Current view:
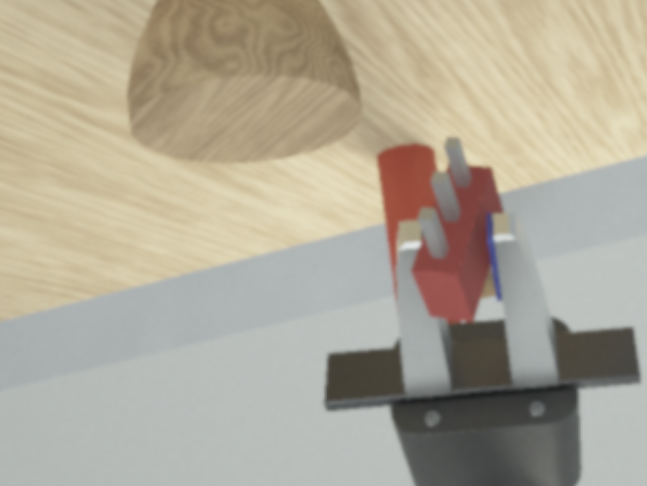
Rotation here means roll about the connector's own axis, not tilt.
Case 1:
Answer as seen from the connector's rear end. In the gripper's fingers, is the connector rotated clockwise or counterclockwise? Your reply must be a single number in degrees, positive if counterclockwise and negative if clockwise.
+17
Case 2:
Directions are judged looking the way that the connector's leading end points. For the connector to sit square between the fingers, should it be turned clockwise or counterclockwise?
clockwise
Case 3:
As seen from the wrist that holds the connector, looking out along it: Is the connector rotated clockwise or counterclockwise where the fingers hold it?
counterclockwise
